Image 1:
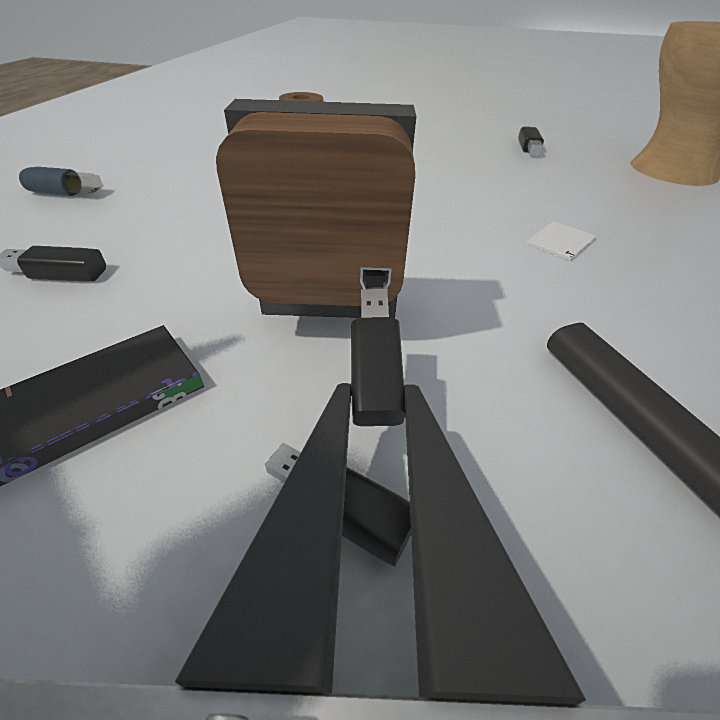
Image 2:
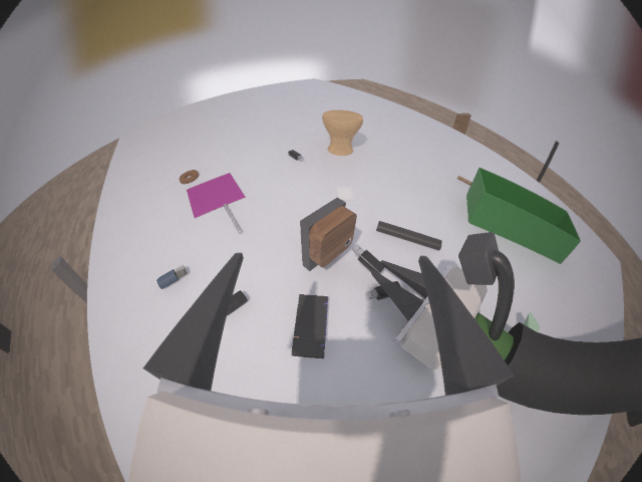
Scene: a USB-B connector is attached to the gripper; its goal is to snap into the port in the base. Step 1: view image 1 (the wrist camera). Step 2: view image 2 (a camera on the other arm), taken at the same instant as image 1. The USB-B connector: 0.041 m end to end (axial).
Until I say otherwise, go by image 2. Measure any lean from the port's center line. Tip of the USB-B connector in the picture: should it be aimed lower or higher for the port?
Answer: lower

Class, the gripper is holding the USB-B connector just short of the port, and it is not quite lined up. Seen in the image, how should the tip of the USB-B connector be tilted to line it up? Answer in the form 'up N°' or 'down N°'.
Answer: down 6°

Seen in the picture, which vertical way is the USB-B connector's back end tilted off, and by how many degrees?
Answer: Down, 6°

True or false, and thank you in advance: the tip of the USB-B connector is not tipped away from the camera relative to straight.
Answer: True
